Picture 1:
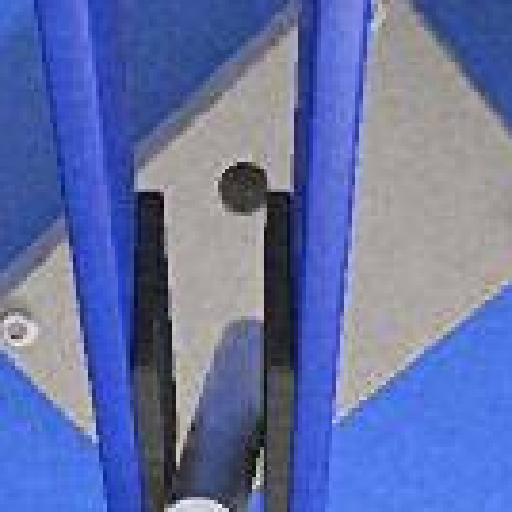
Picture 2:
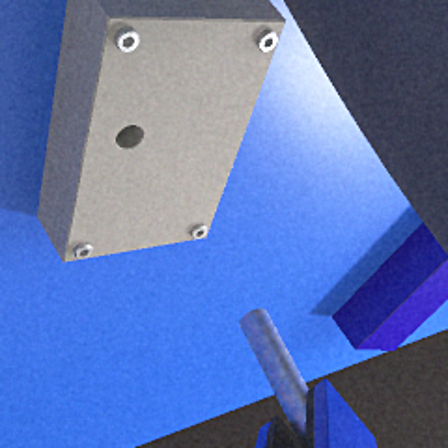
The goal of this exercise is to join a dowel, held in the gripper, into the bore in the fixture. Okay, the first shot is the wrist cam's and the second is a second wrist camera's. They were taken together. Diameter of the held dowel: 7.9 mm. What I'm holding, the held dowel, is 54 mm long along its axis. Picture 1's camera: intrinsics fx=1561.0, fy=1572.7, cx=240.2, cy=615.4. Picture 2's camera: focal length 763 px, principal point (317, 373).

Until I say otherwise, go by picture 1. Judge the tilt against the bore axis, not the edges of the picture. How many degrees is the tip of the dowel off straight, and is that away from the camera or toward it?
2°, away from the camera
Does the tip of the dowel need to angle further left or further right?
Further left
